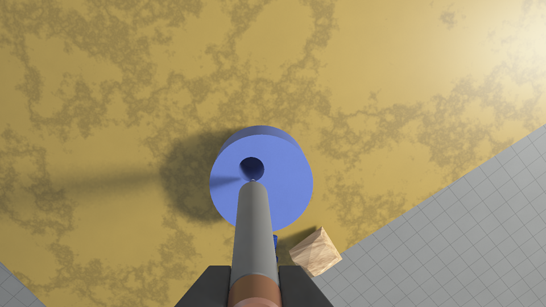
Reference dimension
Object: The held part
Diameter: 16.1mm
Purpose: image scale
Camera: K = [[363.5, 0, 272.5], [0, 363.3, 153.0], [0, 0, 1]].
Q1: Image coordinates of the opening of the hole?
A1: (251, 169)

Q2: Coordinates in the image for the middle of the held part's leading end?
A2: (252, 180)

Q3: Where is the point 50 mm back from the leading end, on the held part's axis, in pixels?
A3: (253, 210)

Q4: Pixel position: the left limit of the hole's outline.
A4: (238, 168)

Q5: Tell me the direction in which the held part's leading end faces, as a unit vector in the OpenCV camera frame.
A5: [-0.06, -0.22, 0.97]

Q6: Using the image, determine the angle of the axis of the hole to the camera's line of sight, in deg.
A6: 17°

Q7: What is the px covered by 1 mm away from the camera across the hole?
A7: 1.5

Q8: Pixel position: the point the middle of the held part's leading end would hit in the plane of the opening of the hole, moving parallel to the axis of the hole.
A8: (252, 176)

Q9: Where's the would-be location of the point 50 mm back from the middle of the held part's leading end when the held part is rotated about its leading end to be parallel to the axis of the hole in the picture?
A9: (251, 212)

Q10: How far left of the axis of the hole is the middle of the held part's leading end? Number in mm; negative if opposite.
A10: -1

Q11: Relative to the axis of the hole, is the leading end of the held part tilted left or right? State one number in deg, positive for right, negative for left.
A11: -1

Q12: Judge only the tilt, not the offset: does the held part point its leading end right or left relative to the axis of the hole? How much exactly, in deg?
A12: Left, 1°

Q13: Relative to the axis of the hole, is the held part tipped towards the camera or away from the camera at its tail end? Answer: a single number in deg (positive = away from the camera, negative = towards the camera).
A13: -1

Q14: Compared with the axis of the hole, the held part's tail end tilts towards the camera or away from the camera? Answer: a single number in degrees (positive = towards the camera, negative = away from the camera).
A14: 1

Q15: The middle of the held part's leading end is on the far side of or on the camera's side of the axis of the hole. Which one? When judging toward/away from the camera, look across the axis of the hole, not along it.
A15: Far side

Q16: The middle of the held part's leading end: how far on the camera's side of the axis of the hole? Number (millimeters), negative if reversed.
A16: -5
